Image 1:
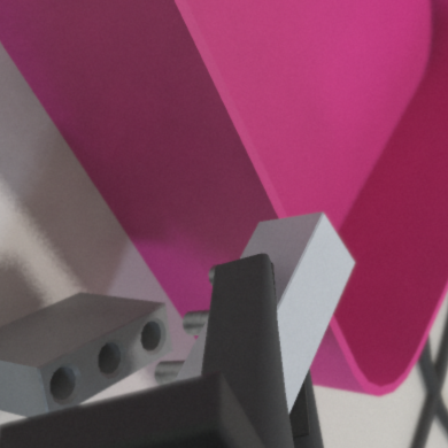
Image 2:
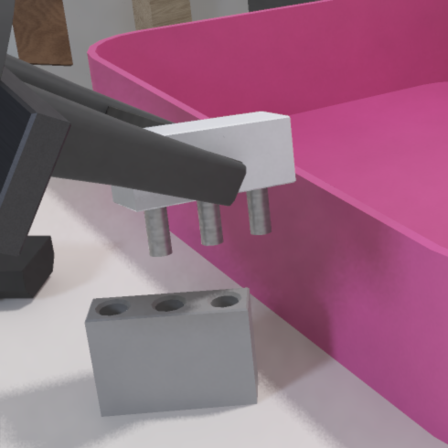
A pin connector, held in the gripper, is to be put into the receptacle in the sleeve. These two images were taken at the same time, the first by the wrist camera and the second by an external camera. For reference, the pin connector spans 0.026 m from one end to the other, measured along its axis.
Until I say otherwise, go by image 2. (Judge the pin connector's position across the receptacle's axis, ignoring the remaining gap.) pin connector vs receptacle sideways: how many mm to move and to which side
10.9 mm, left
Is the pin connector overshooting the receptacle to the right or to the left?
right
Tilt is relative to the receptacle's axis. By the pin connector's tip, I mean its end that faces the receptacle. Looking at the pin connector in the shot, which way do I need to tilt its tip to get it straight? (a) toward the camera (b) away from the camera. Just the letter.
b
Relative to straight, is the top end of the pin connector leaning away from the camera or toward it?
It leans 10 degrees away from the camera.
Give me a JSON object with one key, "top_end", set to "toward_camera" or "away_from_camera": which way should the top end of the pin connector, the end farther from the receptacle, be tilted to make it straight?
{"top_end": "toward_camera"}
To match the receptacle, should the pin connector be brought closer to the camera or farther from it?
Closer
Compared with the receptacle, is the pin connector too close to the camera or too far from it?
Too far
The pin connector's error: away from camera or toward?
Away from the camera.
